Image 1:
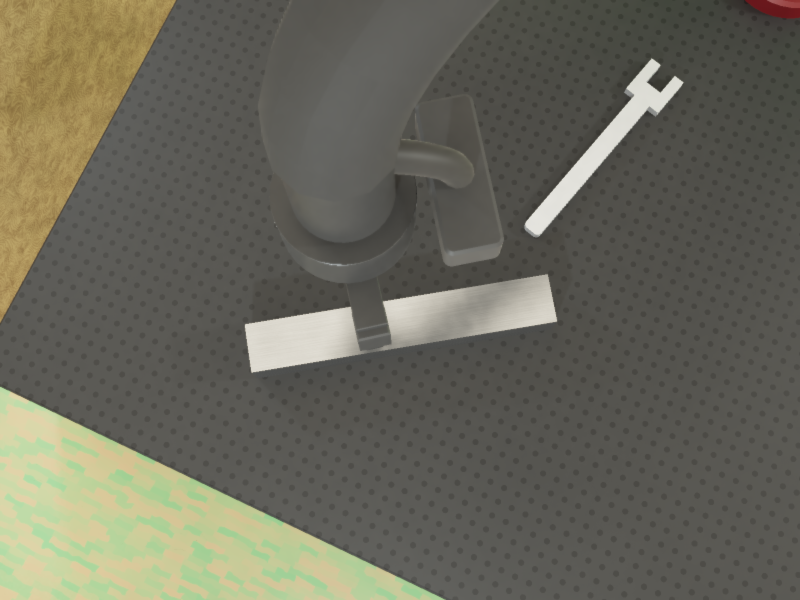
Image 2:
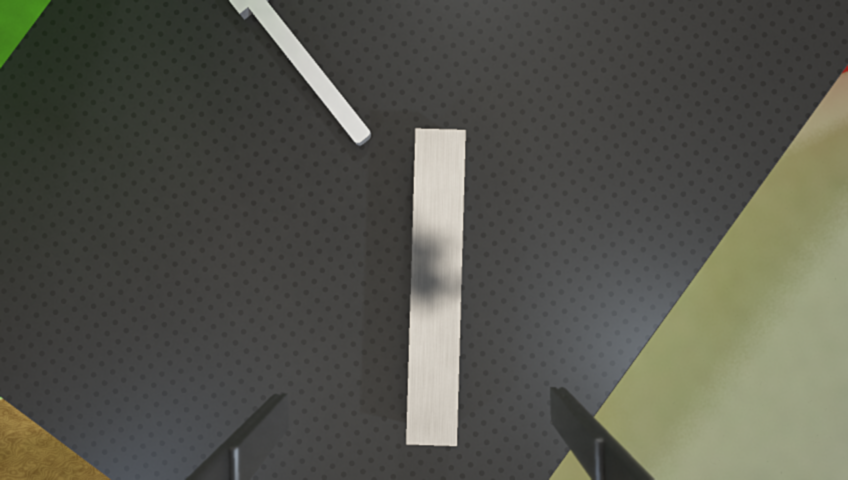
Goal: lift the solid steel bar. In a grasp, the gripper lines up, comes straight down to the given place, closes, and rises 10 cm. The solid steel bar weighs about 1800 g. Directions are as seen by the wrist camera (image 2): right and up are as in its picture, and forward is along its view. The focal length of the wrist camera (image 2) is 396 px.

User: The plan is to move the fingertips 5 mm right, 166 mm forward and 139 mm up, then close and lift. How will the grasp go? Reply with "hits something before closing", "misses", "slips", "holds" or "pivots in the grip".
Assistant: misses
